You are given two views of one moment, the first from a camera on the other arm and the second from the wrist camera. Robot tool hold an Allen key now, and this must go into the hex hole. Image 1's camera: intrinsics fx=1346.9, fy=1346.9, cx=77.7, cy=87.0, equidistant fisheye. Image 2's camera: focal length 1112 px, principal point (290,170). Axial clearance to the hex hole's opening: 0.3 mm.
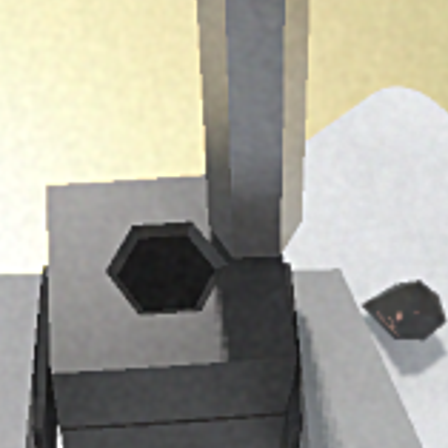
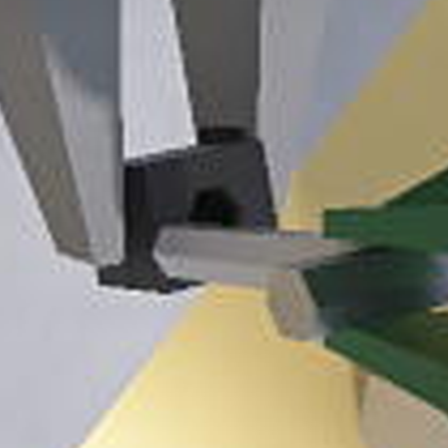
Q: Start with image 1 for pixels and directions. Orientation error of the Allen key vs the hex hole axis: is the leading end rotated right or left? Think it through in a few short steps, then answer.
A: Leading end at (255,226)
20 mm back along its center line: (254,70)
If it were straight, that would be at (269,77)
The difference has a component of 15.5 px left
At about 13.57 px/mm, that's 15.5 / 13.57 = 1.1 mm
Its rear end leans asin(1.1 / 20) = 3° that way, so its leading end points right
Final answer: Right
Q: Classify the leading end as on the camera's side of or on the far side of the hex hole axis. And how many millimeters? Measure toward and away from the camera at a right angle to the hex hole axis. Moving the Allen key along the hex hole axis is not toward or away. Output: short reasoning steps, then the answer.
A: Image 1: leading end at (255,226), hex hole at (166,267)
Image 2: leading end at (174,249), hex hole at (217,214)
Let g be the gap along the axis, d the offset away from image 1's camera, and s the offset to the right in image 1
s ≈ 7.3 mm
In image 1 it looks 3.5 mm out along the axis: 0.52 g + 0.85 d - 0.05 s = 3.5
In image 2 it looks 4.9 mm across the axis (down is positive): 1.0 d + 0.07 s = 4.9
Solving: g = 0.3 mm, d = 4.4 mm
Final answer: 4.4 mm to the far side
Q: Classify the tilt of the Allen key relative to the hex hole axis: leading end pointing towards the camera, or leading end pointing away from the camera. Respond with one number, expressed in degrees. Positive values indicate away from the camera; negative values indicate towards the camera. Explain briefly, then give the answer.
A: If it were straight, the Allen key would be seen about 33° from end-on
It's seen about 35° from end-on
Its rear end leans 35 - 33 = 2° away from the camera, so its leading end points towards the camera
Final answer: -2
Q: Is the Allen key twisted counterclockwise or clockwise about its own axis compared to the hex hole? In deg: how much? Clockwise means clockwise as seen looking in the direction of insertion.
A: 5° clockwise
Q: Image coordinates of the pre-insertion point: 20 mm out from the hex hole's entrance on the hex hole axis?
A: (166,122)
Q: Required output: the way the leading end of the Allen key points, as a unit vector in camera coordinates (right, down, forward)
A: [0.11, 0.66, 0.75]
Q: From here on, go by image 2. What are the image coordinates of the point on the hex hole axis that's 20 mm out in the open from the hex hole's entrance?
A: (296,213)
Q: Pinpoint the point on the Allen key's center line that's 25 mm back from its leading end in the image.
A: (283,260)
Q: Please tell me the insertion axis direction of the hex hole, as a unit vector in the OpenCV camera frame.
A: [-0.56, 0.03, 0.83]
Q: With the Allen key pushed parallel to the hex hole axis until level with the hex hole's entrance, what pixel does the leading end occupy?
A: (173,249)
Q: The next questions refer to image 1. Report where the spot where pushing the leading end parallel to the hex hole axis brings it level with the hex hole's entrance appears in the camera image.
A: (254,228)
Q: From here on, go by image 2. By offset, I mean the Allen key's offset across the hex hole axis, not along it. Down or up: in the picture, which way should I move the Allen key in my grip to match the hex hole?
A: up
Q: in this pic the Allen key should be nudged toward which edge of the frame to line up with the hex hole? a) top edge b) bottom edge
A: a
